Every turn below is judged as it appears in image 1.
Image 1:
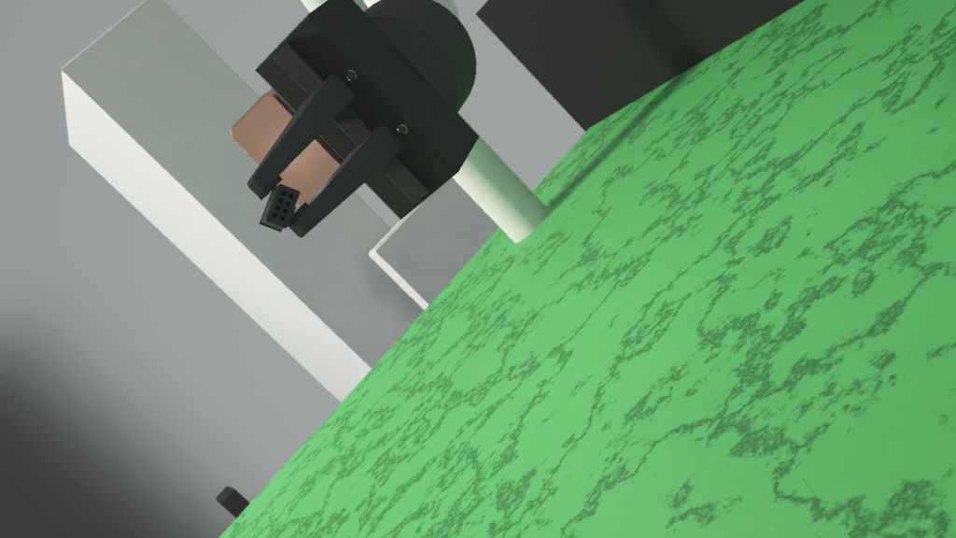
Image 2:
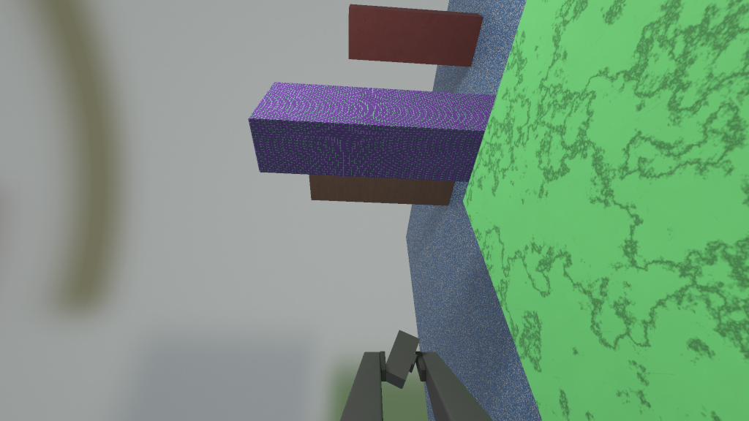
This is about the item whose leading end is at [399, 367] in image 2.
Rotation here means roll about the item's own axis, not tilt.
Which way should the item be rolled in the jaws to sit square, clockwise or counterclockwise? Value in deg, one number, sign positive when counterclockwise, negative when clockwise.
-24
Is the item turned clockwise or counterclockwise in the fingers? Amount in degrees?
counterclockwise, 24°
